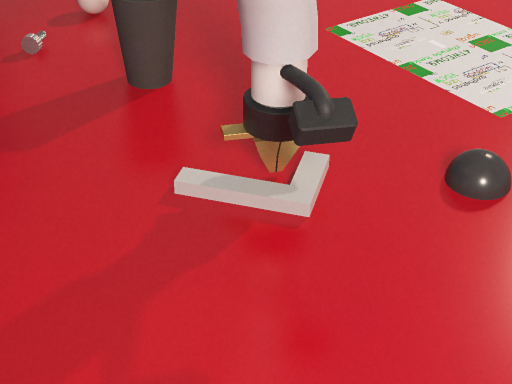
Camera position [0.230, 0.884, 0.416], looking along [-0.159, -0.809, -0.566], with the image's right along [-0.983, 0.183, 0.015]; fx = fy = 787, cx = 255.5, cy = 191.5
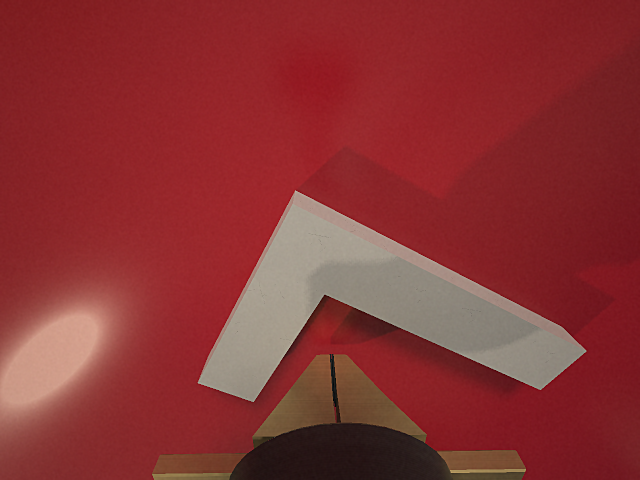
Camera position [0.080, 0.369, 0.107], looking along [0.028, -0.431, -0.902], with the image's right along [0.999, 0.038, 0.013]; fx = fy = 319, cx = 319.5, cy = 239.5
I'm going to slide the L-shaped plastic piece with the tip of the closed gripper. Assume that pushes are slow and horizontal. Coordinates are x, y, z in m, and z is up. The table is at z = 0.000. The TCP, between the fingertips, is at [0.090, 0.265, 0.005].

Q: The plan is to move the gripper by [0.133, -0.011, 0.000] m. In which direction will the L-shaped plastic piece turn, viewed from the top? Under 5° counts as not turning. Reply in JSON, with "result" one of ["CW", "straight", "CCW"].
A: {"result": "straight"}

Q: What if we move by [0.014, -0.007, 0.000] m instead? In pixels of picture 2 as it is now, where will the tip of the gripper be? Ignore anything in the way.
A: [361, 369]

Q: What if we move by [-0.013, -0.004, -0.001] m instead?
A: [301, 361]
